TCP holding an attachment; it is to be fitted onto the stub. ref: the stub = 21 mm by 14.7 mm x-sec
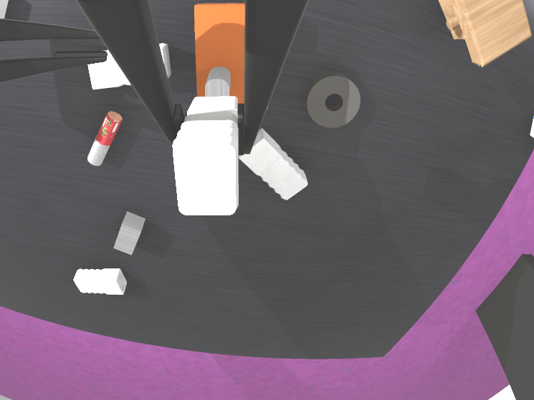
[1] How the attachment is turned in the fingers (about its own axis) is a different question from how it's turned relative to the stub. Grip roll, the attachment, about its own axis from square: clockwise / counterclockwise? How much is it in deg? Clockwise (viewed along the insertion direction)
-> 0 deg

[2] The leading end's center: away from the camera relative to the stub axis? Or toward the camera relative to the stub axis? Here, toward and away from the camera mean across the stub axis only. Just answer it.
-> Toward

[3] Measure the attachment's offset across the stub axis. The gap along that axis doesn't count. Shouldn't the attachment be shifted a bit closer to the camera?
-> No

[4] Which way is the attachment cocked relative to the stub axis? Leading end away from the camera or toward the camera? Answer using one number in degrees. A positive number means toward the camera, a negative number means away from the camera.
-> -6

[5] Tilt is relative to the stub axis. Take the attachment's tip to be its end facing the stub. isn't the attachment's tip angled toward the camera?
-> no
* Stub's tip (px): x=216, y=95
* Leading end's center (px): x=216, y=123
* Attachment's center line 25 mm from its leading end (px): x=212, y=142
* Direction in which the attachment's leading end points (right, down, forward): [-0.01, -0.44, 0.90]
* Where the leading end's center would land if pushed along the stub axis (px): x=221, y=89
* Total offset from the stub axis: 4.9 mm
